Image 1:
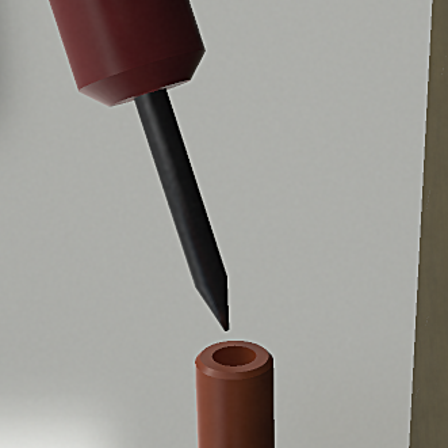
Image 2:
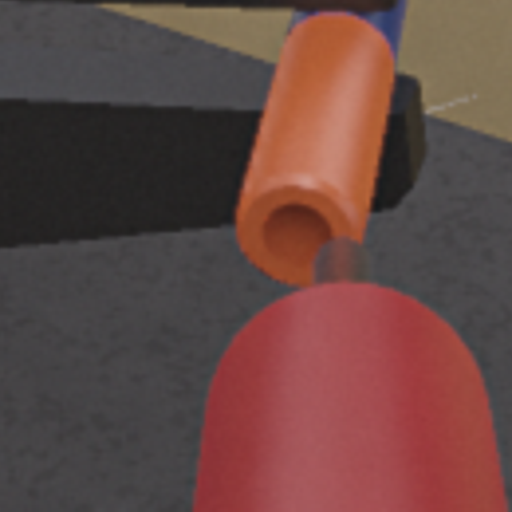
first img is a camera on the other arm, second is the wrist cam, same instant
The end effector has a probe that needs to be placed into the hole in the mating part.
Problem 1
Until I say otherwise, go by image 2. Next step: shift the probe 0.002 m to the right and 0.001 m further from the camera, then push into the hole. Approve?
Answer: Not yet. That move goes the wrong way. Swing the probe's tail end 4° to the left and 19° further from the camera, pivoting on its leading end. Shift the probe 0.002 m to the left and 0.001 m further from the camera. Then guide it straight in.
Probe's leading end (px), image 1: (226, 330)
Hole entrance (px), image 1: (234, 355)
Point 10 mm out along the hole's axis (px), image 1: (231, 238)
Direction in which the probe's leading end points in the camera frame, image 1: [0.31, 0.95, 0.00]
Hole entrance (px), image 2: (297, 235)
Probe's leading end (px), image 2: (342, 238)
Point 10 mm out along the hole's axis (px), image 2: (266, 368)
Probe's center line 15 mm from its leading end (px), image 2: (345, 351)
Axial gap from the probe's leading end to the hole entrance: 0.001 m
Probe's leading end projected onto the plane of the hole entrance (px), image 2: (345, 225)
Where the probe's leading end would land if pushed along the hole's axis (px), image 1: (227, 342)
